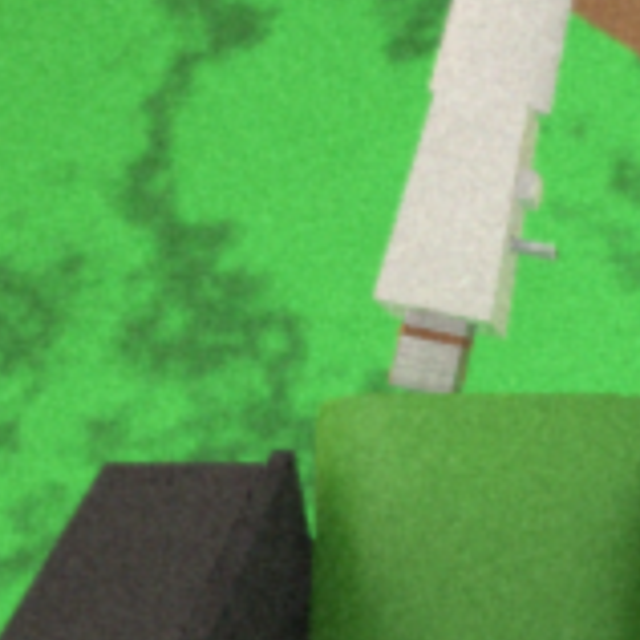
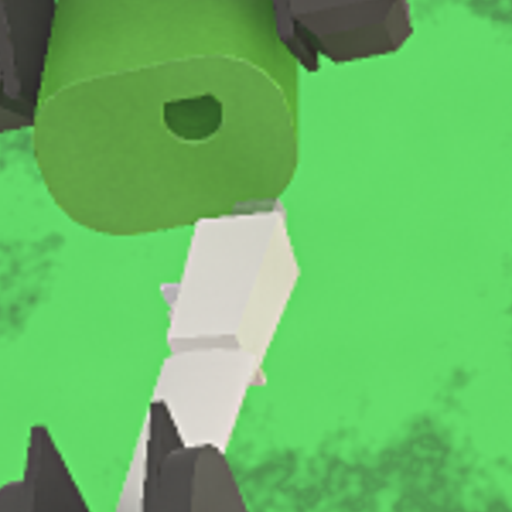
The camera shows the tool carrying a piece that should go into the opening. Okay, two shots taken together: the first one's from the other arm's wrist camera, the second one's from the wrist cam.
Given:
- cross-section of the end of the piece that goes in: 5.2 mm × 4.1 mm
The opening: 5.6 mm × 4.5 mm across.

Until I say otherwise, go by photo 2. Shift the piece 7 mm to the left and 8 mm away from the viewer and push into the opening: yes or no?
No. That move goes the wrong way. Tilt the piece's back end 11° to the right and 2° toward the viewer, pivoting on its tip. Twist it 2° clockwise, as seen from its back end. Move the piece 7 mm to the left and 8 mm toward the viewer. Then push it straight in.
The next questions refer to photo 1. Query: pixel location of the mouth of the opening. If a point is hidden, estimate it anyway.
(454, 407)
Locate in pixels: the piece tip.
(424, 392)
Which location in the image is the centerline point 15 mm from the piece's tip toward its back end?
(469, 190)
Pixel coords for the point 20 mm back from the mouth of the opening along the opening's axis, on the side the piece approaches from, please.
(462, 112)
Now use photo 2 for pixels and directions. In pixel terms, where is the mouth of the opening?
(192, 116)
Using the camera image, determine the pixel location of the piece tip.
(260, 211)
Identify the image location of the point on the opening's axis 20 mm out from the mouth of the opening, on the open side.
(182, 247)
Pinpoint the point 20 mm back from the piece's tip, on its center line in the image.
(214, 348)
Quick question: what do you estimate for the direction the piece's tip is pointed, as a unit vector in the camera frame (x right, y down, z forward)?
[0.22, -0.76, 0.61]
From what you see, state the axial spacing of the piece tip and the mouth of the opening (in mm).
3
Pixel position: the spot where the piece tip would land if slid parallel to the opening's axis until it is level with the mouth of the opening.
(260, 195)
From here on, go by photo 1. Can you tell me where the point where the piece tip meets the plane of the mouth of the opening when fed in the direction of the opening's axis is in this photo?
(423, 430)
